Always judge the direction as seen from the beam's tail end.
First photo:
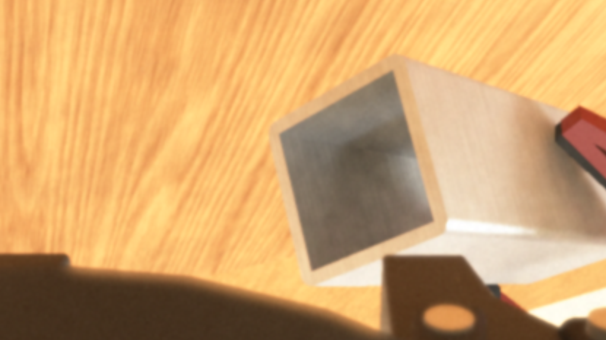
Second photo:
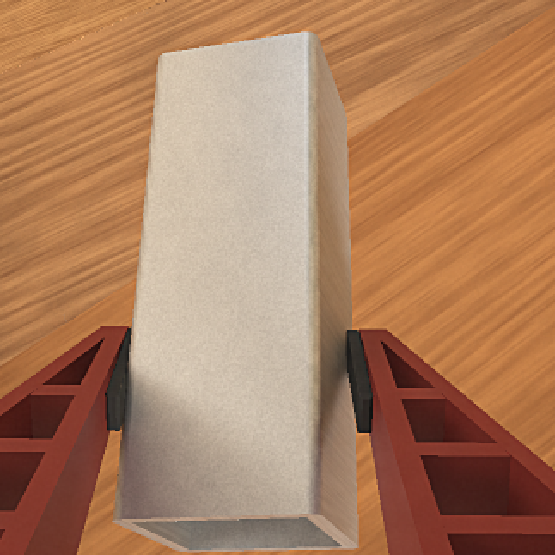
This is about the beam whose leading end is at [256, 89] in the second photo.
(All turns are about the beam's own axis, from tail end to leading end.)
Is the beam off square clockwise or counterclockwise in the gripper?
Counterclockwise

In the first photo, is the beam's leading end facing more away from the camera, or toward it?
Toward

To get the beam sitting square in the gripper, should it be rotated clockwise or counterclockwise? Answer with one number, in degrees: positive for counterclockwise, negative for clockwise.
-15
